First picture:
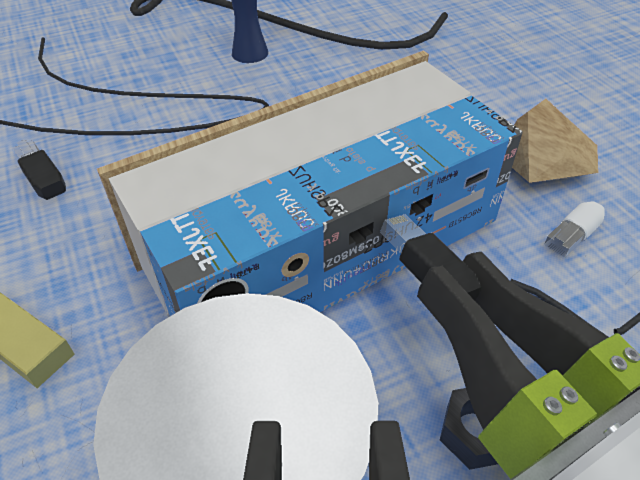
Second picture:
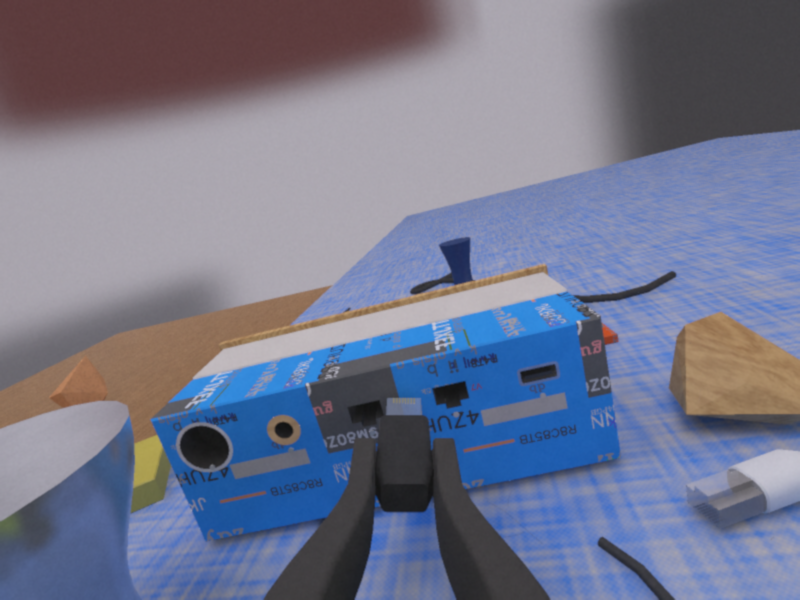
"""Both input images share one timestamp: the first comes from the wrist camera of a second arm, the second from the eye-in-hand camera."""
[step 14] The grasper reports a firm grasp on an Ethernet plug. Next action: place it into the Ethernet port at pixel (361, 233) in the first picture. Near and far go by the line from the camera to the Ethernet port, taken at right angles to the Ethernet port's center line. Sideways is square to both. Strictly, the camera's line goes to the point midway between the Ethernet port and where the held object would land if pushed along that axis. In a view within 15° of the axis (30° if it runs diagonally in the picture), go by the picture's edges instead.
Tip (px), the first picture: (392, 222)
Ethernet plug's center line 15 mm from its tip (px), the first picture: (415, 245)
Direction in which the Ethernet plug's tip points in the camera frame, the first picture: [-0.54, -0.63, 0.56]
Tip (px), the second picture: (403, 405)
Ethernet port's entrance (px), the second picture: (365, 412)
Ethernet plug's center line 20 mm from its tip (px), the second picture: (404, 439)
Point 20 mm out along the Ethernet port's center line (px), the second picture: (359, 444)
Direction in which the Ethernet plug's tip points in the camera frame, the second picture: [0.01, -0.28, 0.96]
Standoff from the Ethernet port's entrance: 2.2 mm
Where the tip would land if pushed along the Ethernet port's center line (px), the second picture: (404, 402)
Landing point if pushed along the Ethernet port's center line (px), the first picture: (389, 219)
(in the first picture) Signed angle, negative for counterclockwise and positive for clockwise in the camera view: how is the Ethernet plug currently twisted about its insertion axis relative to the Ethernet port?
14.5°
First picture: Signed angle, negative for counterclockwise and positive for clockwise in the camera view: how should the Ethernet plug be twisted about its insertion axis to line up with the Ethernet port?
-14.5°
